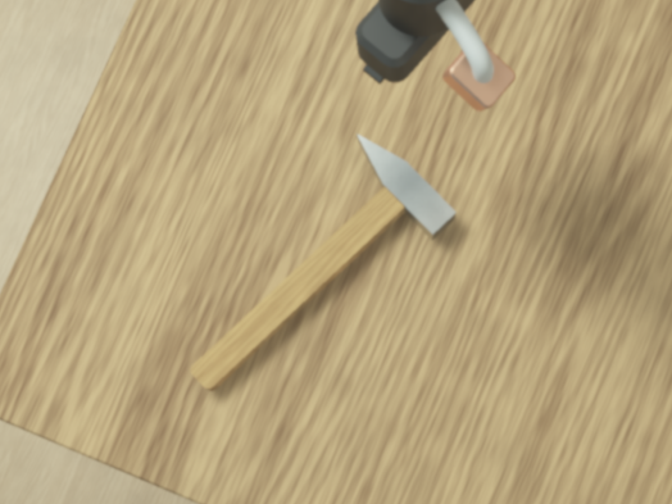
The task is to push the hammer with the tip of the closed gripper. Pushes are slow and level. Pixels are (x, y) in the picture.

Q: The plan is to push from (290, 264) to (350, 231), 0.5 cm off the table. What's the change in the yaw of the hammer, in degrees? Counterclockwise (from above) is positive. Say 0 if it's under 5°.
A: 11
